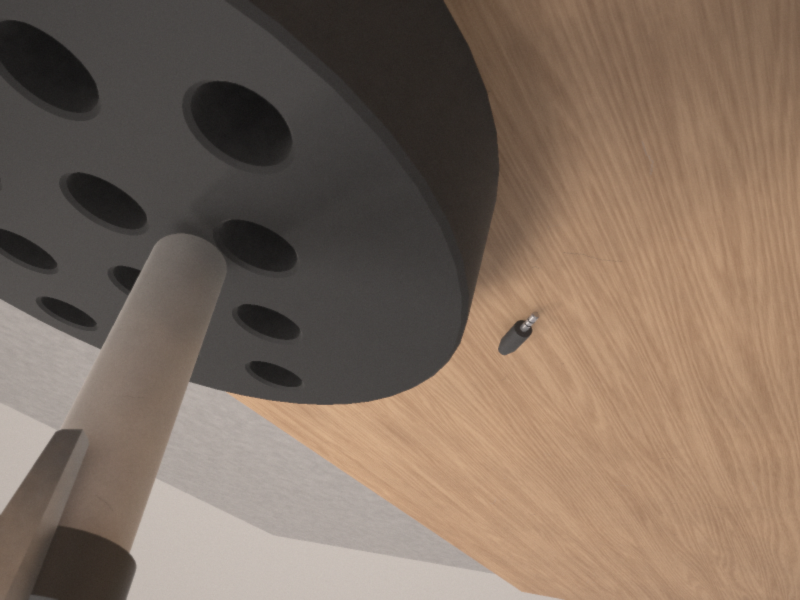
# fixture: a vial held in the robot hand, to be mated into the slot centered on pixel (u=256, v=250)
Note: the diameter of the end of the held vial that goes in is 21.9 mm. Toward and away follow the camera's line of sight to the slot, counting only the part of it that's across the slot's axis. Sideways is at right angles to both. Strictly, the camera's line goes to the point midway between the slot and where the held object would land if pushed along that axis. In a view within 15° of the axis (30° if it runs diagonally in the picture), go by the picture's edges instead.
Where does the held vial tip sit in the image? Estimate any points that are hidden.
x=190, y=261

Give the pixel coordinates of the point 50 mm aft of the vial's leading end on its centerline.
x=135, y=390

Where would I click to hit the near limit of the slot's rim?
x=268, y=231

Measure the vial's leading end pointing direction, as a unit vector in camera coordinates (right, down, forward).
[0.00, -0.67, 0.74]

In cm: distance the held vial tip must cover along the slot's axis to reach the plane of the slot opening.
0.68 cm

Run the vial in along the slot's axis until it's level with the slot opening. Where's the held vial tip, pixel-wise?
x=200, y=244

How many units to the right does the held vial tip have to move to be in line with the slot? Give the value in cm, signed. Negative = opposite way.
1.53

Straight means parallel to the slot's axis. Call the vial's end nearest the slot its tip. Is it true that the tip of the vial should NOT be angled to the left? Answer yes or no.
yes

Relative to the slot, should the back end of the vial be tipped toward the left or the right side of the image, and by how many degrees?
Toward the left side, 5 degrees

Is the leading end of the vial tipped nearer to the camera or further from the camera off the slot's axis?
Further

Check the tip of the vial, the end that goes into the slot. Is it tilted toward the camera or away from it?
Away from it

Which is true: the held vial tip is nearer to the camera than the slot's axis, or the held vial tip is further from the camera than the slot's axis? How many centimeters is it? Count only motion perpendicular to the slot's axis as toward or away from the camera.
Further, 1.21 cm

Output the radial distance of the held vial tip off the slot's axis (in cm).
1.95 cm
